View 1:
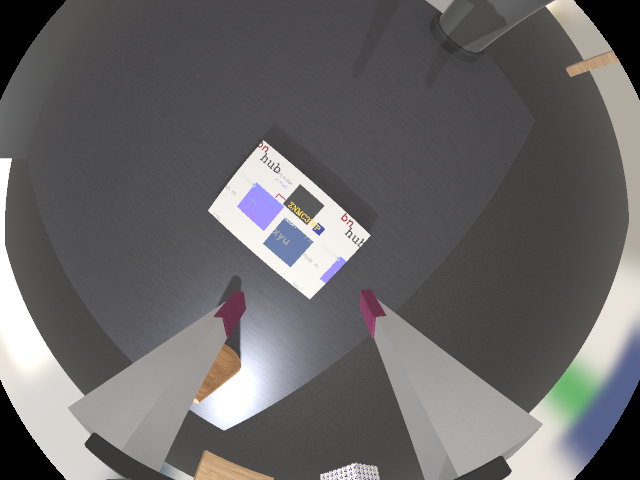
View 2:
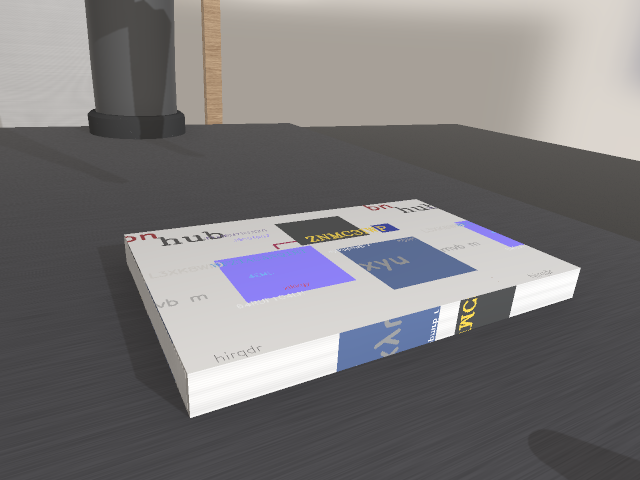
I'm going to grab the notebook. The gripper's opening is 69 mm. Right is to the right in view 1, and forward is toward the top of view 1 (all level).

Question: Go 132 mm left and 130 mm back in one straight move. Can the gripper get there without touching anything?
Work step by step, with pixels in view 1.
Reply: Path of the gripper's tip: (301, 301) to (179, 401)
Height above the table: 110 mm to 110 mm
Nothing is in the way.
Answer: Yes.
